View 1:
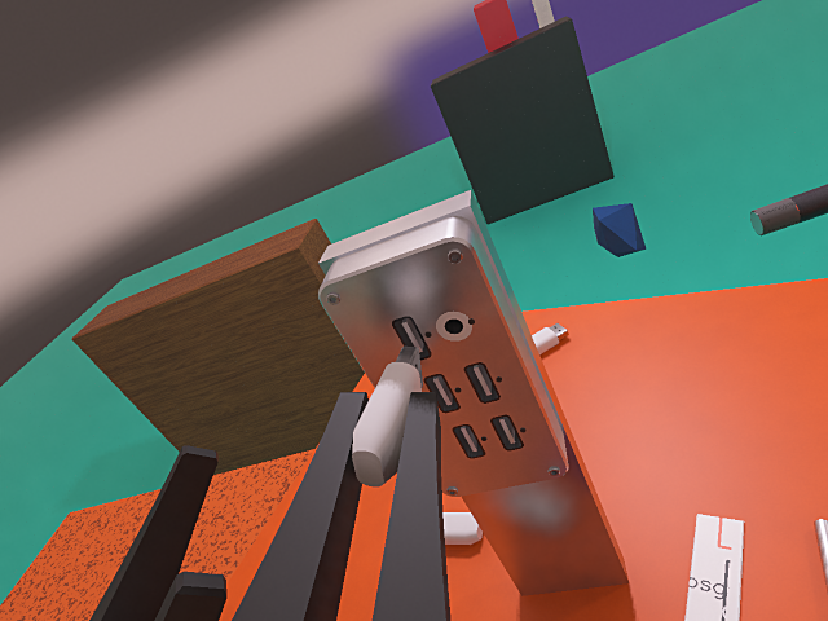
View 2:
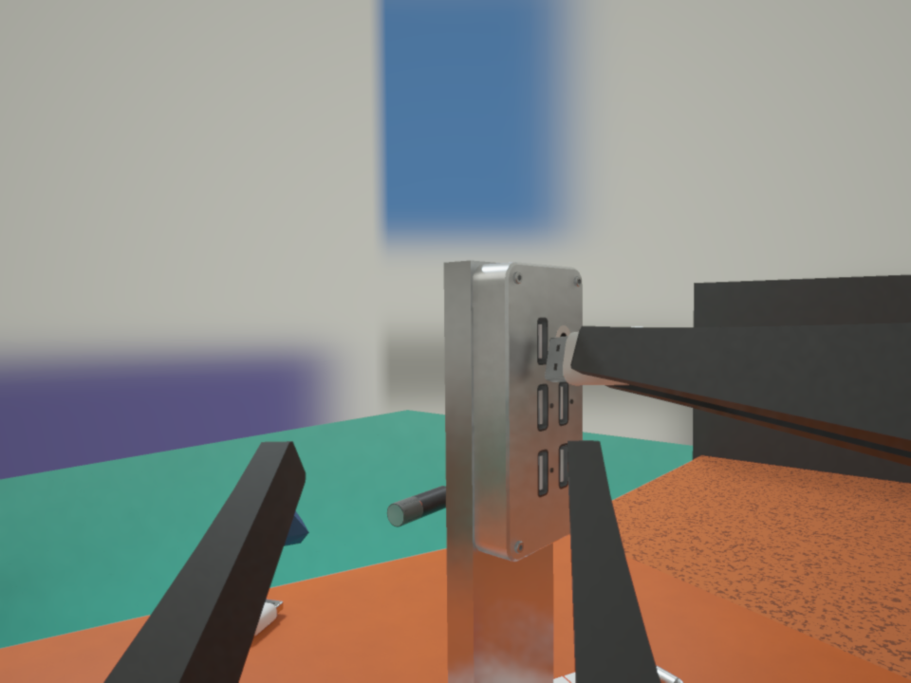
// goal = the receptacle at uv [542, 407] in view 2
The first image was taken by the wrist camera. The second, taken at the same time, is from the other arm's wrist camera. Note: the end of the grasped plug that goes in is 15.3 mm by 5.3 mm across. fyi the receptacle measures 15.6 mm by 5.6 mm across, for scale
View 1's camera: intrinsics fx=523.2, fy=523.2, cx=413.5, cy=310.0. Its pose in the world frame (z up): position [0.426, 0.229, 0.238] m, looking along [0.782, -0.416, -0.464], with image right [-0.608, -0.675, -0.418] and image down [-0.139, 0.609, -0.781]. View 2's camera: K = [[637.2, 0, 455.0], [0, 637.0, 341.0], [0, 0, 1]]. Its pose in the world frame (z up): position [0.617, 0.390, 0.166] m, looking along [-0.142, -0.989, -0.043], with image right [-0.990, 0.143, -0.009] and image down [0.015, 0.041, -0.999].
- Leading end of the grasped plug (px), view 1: (413, 366)
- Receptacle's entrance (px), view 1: (442, 393)
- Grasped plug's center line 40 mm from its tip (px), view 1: (370, 463)
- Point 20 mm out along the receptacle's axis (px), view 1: (437, 439)
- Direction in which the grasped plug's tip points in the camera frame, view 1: [0.26, -0.51, 0.82]
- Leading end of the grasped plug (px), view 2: (551, 359)
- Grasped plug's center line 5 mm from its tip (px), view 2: (562, 359)
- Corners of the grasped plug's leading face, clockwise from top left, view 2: (549, 337), (559, 341), (553, 382), (543, 379)
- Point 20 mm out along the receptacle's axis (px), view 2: (592, 412)
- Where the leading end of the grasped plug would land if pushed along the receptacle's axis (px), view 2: (539, 359)
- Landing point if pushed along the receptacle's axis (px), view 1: (414, 356)
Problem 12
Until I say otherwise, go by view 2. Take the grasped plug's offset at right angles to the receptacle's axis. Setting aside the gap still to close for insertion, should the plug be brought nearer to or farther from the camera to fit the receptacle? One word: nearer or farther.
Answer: farther
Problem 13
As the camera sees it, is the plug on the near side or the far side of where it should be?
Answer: the near side
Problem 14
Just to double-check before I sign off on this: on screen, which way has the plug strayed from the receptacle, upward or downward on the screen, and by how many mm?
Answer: Upward, 17.2 mm
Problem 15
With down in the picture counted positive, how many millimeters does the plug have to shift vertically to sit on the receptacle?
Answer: 17.2 mm
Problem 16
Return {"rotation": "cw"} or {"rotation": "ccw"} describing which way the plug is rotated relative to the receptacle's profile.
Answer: {"rotation": "cw"}
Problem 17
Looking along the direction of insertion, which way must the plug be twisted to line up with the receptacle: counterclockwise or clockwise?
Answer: counterclockwise
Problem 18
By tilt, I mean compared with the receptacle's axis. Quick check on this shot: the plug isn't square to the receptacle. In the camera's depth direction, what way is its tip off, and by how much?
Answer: Away from the camera, 7°
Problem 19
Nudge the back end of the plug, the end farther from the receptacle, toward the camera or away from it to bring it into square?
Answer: Away from it
